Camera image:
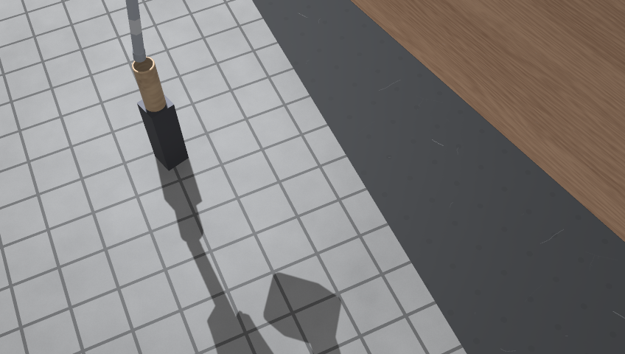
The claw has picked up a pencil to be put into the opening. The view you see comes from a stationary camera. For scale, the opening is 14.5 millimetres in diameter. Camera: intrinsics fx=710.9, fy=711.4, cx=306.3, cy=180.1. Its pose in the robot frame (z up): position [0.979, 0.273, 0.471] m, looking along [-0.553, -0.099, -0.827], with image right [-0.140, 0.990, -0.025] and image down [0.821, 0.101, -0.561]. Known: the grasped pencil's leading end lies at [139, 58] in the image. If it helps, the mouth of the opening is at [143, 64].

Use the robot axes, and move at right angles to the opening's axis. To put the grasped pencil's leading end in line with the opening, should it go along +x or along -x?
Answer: -x

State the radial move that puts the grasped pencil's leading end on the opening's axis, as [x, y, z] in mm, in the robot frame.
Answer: [-1.5, 0.4, 0.0]

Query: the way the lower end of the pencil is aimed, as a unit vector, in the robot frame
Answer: [0.01, -0.12, -0.99]

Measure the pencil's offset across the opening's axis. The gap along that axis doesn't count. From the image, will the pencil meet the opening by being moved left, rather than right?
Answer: No

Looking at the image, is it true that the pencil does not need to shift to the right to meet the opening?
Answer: No

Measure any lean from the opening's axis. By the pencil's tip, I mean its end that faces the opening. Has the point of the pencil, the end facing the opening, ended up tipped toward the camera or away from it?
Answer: Away from it

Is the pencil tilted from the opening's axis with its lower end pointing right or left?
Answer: Left

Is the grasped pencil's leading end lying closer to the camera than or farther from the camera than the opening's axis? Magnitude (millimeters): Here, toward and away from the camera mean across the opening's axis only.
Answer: Closer, 1.1 mm

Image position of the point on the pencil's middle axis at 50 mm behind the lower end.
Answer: [132, 6]

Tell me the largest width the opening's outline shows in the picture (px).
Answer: 20 px

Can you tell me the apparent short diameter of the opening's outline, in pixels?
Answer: 14 px

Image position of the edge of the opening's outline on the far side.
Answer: [141, 57]

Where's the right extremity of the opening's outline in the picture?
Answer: [152, 61]

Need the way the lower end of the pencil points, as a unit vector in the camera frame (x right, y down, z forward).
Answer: [-0.10, 0.55, 0.83]

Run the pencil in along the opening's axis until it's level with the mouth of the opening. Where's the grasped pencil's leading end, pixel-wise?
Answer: [142, 65]

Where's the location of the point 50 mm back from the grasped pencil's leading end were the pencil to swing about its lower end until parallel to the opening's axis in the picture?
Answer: [123, 6]
